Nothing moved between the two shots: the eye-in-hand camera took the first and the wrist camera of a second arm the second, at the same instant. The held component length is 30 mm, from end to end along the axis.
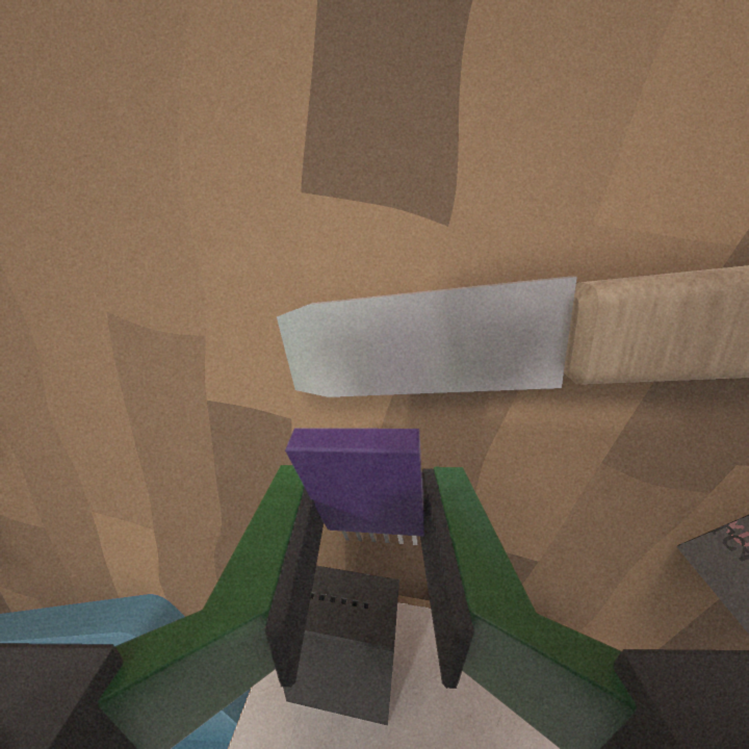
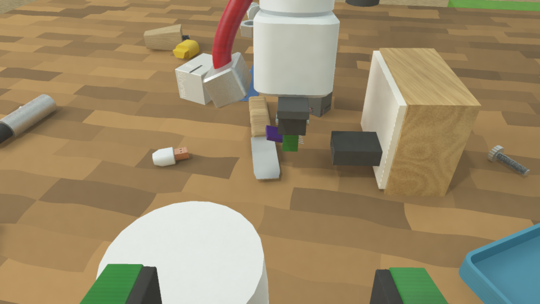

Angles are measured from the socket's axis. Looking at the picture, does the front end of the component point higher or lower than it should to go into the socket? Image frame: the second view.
lower
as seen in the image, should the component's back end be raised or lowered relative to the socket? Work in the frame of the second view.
it should be lowered.
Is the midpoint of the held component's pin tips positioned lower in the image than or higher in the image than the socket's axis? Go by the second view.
higher
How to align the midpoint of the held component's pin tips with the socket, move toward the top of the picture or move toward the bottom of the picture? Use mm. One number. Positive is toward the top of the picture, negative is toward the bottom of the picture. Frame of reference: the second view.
-6
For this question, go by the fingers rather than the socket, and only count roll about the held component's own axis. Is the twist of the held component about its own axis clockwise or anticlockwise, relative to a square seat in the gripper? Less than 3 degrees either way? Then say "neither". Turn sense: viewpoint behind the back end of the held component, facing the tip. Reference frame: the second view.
clockwise
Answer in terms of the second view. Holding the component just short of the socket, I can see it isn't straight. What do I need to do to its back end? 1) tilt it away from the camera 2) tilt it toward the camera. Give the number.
1
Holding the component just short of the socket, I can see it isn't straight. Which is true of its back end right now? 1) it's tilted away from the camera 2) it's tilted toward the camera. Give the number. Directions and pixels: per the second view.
2
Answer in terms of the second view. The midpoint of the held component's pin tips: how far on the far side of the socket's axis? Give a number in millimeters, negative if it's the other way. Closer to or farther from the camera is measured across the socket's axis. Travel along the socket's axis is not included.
+7
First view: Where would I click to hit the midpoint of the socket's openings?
(338, 600)
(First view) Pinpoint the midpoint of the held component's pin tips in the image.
(381, 540)
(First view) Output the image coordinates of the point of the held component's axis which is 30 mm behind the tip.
(352, 440)
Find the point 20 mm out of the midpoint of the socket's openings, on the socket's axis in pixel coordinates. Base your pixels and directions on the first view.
(335, 540)
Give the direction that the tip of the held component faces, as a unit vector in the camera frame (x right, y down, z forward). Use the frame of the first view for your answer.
[0.13, 0.77, 0.63]
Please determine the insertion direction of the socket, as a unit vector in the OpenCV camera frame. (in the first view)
[-0.02, 0.91, 0.41]
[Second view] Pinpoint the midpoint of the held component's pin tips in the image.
(302, 139)
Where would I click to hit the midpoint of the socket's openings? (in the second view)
(332, 147)
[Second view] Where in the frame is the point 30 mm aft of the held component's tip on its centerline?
(267, 132)
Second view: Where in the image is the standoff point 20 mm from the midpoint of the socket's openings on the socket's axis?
(306, 147)
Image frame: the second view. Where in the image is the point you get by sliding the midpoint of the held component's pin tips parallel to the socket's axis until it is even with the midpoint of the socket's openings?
(331, 139)
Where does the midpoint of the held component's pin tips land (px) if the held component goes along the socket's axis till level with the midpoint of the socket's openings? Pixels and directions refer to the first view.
(378, 612)
